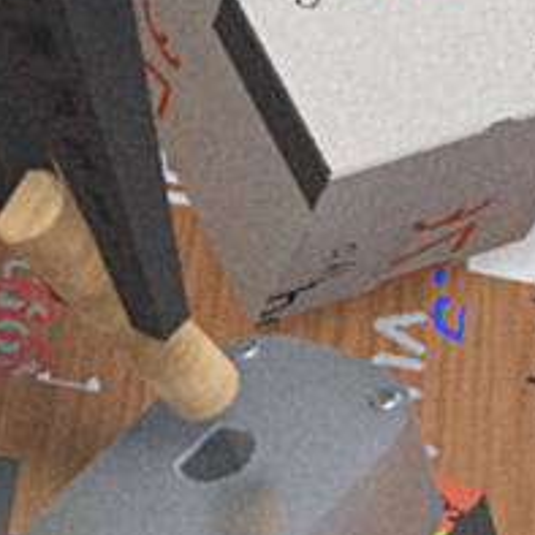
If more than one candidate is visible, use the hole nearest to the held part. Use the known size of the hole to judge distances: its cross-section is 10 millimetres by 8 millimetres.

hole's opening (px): (214, 451)
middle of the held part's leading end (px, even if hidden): (206, 390)
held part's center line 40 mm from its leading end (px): (57, 236)
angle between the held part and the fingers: 19 degrees
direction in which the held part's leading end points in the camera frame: [0.56, 0.45, 0.69]
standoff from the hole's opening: 8.8 mm
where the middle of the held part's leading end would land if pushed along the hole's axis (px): (225, 439)
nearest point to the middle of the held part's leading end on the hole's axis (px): (195, 402)
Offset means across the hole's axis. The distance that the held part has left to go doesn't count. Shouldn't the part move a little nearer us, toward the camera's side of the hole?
Yes
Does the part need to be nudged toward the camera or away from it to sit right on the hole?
Toward it
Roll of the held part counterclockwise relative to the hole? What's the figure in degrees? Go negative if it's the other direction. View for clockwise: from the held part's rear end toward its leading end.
0
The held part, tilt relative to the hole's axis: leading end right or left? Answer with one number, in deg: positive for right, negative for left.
14
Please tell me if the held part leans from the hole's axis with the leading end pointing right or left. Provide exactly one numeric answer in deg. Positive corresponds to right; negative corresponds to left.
14
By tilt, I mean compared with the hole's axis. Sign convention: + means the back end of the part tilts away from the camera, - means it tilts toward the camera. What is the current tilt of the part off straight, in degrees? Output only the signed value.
-15
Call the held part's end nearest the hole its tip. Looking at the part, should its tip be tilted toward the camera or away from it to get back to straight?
toward
